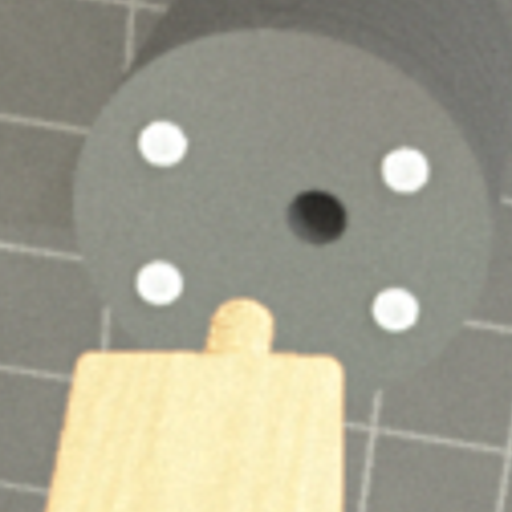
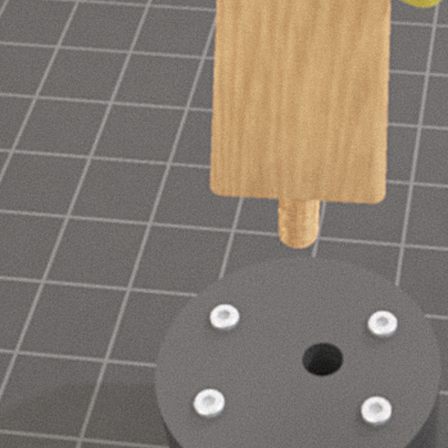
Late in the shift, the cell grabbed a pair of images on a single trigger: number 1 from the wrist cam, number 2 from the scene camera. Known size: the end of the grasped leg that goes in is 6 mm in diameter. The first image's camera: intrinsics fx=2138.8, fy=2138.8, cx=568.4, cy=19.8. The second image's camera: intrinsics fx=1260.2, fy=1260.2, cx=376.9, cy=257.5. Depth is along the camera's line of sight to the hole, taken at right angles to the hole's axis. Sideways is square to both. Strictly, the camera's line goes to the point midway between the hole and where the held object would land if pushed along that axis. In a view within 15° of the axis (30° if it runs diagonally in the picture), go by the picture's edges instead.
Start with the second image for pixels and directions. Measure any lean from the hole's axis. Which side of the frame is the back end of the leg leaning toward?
Right
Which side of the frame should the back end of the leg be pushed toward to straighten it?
Left
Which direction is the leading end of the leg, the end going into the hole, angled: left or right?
left
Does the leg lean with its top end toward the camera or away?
toward
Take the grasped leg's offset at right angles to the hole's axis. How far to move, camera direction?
2.8 mm toward the camera.
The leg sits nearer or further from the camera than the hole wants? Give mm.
Further, 2.8 mm.
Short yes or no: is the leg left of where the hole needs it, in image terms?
Yes
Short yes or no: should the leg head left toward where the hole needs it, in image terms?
No
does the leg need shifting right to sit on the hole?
yes
